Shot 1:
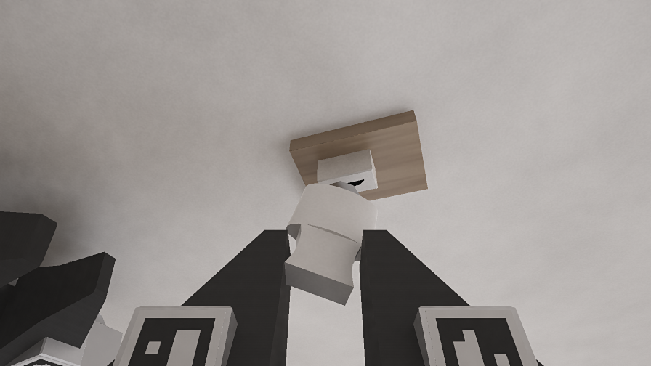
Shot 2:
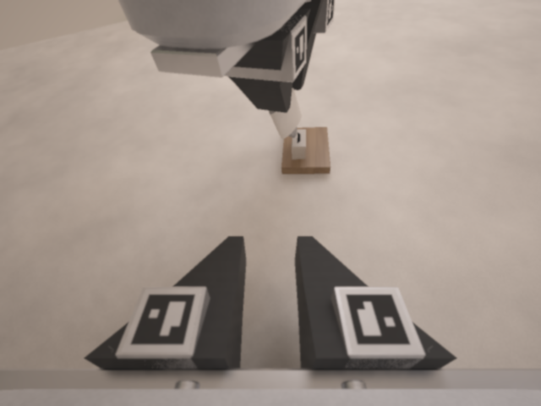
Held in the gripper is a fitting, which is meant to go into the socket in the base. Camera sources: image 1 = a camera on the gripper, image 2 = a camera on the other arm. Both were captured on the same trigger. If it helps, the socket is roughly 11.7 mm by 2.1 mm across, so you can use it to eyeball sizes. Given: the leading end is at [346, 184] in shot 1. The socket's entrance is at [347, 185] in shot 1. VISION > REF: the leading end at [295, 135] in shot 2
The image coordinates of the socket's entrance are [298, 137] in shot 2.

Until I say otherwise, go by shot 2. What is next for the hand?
Swing the fitting's rear end 15° right and 8° to the far side, pivoting on its leading end. Turn it 31° counterclockwise, as seen from its rear end. Shift the fitting 2 mm right. Then guide it straight in.
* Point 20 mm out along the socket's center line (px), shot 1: [350, 231]
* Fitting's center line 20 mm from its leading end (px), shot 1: [335, 220]
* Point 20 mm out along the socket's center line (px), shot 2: [298, 110]
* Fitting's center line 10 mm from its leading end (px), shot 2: [291, 124]
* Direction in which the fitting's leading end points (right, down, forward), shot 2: [0.36, 0.48, 0.80]
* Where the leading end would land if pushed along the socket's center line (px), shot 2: [295, 137]
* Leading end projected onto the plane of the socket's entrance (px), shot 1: [346, 180]

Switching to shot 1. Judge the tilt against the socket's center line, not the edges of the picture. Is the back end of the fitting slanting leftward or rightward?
It slants leftward.

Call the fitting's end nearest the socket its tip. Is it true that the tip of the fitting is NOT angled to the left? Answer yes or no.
yes

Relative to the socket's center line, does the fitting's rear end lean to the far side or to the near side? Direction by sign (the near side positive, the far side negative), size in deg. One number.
13

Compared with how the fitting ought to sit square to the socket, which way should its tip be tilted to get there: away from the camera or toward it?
Toward it
